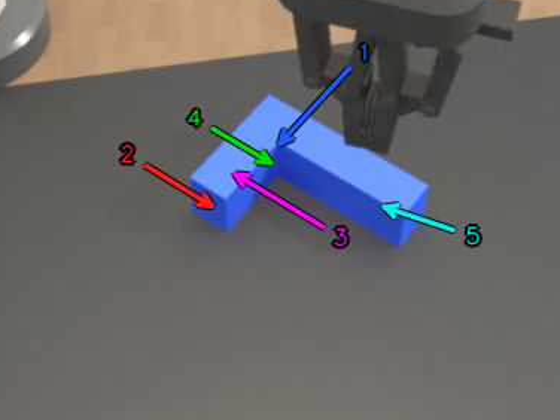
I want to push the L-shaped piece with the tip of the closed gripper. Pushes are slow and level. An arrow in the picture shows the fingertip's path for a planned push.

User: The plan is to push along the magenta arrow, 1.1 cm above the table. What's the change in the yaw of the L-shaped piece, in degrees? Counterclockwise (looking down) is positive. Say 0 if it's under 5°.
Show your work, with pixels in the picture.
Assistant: The push goes from (323, 226) to (235, 174).
In the picture, it goes mostly left.
The center of mass is at (303, 172).
The push's line passes below the center of mass.
Pushing left, below the center of mass, turns it clockwise.
Answer: -18
